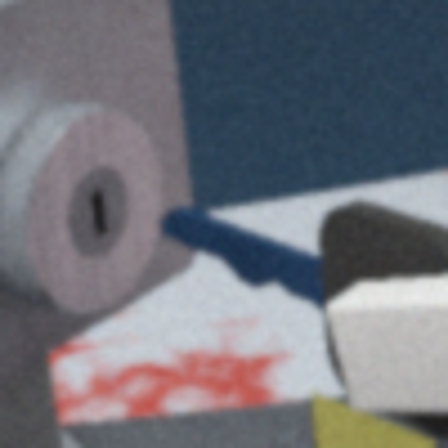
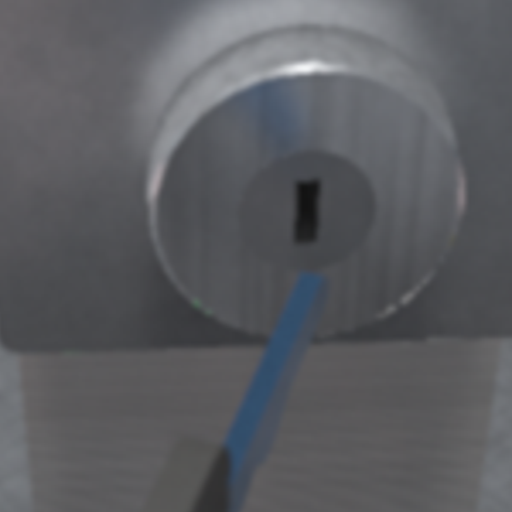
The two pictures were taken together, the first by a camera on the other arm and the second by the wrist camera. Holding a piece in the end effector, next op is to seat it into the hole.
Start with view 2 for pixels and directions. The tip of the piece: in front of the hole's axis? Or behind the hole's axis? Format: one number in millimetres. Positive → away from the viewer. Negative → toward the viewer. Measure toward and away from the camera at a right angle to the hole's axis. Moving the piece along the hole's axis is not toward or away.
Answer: 0
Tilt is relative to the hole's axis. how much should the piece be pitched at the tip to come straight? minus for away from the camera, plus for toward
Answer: +4.6°
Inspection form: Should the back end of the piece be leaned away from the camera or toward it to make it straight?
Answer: The back end should be leaned 4.6° away from the camera.
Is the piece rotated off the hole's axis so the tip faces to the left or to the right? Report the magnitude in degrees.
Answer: 18.1 degrees right
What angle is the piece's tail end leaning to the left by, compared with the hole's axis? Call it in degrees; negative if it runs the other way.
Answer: 18.1
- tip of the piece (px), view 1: (166, 224)
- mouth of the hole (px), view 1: (98, 212)
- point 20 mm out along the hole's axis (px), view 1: (223, 234)
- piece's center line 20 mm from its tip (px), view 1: (262, 263)
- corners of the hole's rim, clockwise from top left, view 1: (90, 192), (100, 186), (107, 232), (96, 238)
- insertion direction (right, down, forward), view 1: [-0.77, -0.05, 0.64]
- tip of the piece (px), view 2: (318, 285)
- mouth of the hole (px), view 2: (306, 212)
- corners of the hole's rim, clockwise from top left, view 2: (295, 180), (320, 179), (317, 242), (293, 243)
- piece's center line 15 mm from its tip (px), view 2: (272, 390)
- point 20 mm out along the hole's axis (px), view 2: (327, 349)
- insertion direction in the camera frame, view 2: [-0.01, -0.71, 0.71]
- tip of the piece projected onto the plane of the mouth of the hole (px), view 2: (306, 212)
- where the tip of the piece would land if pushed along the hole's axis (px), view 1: (98, 212)
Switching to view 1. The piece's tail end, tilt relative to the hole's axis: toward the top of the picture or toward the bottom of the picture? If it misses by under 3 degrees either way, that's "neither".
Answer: down
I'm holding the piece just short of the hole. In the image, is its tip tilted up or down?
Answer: Up
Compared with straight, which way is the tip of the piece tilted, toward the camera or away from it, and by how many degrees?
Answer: Away from the camera, 17.2°
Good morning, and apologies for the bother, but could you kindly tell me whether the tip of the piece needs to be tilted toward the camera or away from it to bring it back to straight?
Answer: Toward
